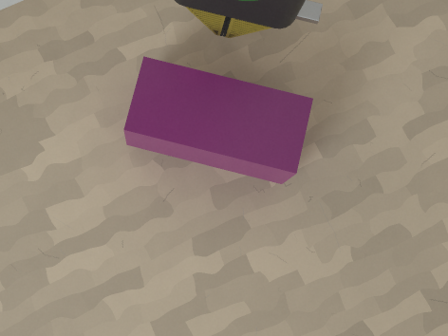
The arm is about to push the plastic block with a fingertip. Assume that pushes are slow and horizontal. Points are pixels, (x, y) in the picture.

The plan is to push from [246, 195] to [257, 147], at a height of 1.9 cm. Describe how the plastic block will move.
It slides, and turns counterclockwise by about 20° (seen from above).

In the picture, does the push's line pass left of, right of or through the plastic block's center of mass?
Right of it

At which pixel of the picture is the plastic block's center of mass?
[215, 122]

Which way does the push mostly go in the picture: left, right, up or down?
up
